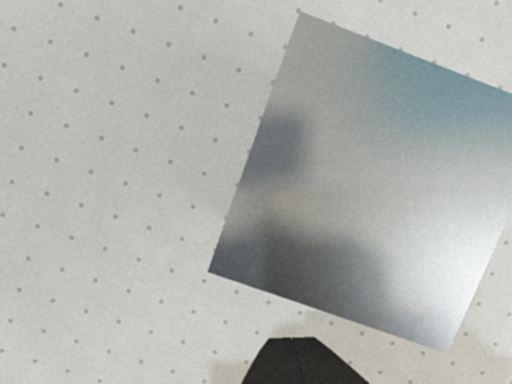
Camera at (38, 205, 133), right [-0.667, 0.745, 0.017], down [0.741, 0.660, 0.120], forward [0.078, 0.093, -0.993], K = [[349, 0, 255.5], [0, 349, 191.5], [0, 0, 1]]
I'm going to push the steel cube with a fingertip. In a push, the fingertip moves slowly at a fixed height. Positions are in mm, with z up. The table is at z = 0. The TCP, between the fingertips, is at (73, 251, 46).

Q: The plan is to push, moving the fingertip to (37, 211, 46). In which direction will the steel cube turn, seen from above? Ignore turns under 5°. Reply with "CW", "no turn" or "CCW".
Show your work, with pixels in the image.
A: The push goes from (291, 363) to (271, 161).
In the image, it goes mostly up.
The center of mass is at (342, 181). Projected to the push's height, it's at (360, 187).
The push's line passes left of the center of mass.
Pushing up, left of the center of mass, turns it clockwise.
Answer: CW

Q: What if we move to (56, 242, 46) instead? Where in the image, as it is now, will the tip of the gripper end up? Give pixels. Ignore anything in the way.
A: (311, 294)

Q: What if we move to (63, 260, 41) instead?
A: (337, 345)

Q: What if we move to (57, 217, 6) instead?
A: (239, 208)

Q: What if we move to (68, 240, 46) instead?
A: (276, 325)
